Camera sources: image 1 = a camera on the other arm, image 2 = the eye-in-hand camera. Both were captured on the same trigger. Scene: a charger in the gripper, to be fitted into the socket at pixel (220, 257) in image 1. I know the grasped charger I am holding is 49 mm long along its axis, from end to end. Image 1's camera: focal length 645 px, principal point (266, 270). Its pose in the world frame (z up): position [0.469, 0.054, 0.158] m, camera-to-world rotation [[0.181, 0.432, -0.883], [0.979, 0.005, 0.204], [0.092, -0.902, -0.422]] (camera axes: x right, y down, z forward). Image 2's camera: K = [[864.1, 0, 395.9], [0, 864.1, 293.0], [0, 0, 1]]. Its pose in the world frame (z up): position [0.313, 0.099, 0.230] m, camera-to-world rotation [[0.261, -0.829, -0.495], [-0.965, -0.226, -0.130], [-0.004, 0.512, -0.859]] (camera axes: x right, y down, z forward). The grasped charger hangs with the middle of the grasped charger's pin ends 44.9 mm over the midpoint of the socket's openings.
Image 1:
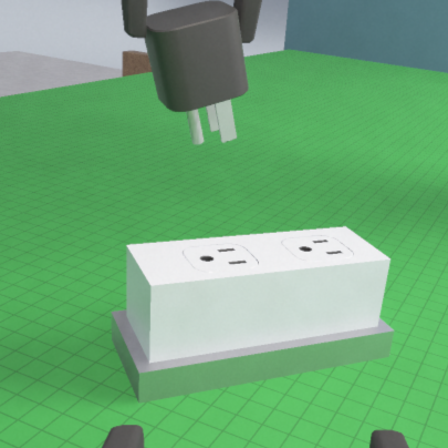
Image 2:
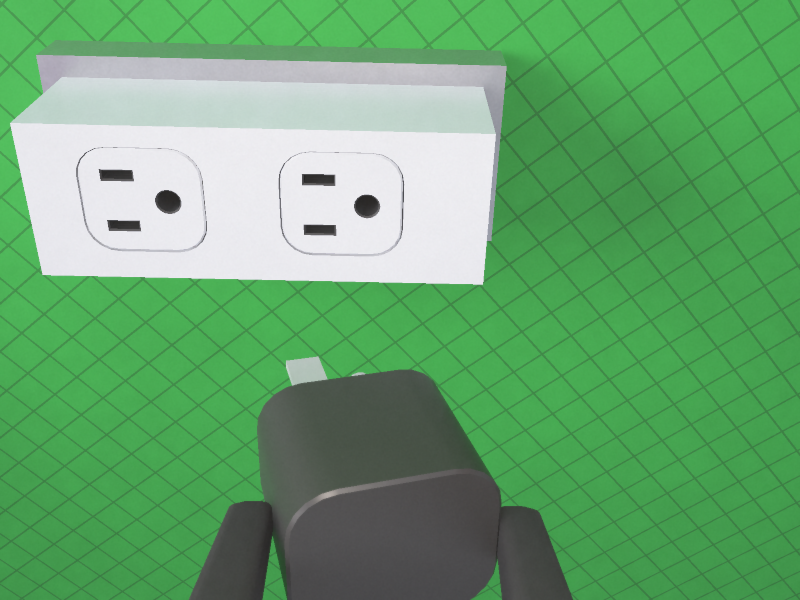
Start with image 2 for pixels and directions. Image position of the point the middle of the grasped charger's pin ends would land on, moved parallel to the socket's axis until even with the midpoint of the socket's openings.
(342, 273)
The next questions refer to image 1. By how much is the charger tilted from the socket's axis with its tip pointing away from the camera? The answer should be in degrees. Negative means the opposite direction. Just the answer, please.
10.7
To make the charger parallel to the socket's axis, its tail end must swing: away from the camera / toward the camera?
away
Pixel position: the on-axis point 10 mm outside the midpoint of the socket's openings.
(221, 234)
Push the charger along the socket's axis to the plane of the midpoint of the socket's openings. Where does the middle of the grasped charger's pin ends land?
(205, 240)
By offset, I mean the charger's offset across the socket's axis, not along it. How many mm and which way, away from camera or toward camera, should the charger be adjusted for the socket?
16.7 mm toward the camera.
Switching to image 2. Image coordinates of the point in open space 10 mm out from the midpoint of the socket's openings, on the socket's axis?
(338, 225)
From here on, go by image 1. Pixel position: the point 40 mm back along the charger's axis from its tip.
(192, 39)
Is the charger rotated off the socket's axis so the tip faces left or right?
right
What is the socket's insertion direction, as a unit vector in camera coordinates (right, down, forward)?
[-0.09, 0.90, 0.42]
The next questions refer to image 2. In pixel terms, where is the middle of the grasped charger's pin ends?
(328, 385)
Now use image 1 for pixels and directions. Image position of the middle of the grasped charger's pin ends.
(211, 138)
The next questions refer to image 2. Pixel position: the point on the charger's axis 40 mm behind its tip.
(381, 516)
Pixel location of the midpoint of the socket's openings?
(341, 205)
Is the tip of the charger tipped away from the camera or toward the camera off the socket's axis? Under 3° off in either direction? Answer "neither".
away
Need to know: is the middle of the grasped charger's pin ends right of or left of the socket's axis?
right
